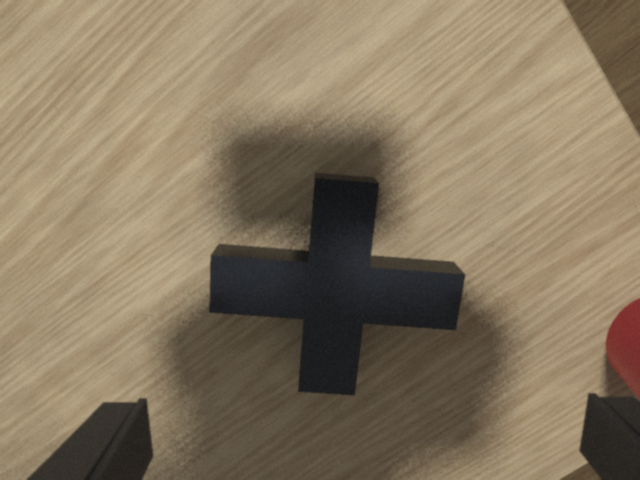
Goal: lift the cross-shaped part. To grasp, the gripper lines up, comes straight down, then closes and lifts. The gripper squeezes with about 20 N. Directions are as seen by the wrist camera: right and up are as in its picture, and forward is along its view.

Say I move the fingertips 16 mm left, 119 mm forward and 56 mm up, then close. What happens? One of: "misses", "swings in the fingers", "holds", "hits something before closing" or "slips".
holds

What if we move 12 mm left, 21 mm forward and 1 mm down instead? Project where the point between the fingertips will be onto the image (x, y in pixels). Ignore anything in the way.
(310, 396)

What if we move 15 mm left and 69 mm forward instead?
(304, 347)

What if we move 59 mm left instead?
(79, 424)
